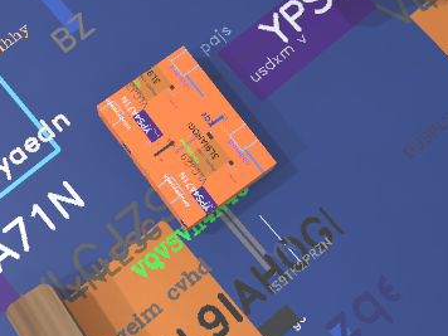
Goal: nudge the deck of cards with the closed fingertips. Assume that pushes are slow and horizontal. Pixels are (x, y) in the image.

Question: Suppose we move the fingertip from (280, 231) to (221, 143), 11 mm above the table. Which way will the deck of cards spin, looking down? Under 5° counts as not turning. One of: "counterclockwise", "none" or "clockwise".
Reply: counterclockwise

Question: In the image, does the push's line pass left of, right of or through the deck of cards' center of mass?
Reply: Right of it

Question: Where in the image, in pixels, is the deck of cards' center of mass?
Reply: (184, 138)

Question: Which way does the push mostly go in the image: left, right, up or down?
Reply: up
